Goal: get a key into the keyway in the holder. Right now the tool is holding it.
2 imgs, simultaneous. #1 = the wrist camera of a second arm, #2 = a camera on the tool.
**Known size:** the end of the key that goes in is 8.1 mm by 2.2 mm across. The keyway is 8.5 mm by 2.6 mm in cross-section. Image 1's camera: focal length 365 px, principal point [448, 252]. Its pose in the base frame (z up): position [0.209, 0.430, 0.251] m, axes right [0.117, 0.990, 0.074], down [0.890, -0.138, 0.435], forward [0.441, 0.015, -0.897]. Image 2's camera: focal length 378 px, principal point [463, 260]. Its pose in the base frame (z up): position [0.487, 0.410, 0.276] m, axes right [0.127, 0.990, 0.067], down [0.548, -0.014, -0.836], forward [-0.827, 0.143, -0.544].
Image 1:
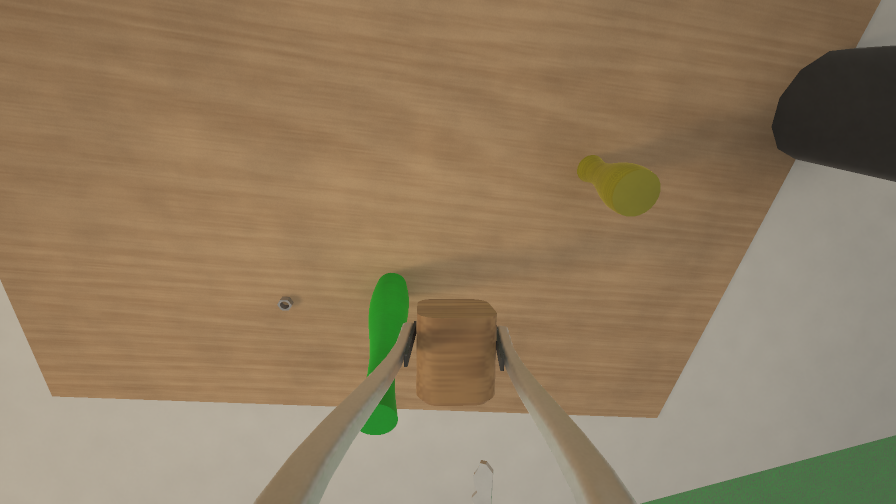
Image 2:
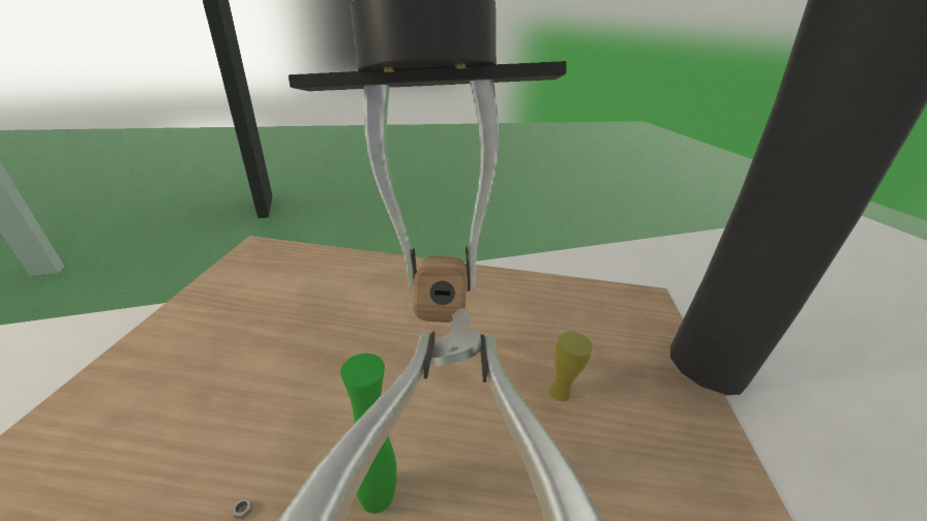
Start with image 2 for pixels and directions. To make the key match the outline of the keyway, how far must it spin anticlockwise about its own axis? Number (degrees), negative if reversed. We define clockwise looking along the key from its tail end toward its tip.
-20.0
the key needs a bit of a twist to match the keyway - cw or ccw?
cw
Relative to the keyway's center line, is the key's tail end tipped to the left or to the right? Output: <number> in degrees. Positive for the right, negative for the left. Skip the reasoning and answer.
-2.0
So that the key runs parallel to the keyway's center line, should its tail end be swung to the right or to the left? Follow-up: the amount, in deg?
right, 2.0 degrees
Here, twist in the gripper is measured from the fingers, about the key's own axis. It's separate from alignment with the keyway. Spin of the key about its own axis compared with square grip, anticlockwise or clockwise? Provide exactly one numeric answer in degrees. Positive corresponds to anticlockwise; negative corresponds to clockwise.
20.0
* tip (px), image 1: [483, 462]
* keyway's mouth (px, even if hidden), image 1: [457, 390]
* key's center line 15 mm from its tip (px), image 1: [481, 497]
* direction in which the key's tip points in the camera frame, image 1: [0.05, -1.00, -0.07]
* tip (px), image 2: [460, 310]
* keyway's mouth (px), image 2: [442, 293]
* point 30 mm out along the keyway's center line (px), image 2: [438, 310]
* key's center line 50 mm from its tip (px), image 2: [453, 357]
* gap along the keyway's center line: 29.6 mm
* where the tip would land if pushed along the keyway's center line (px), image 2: [461, 293]
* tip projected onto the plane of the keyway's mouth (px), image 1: [485, 390]
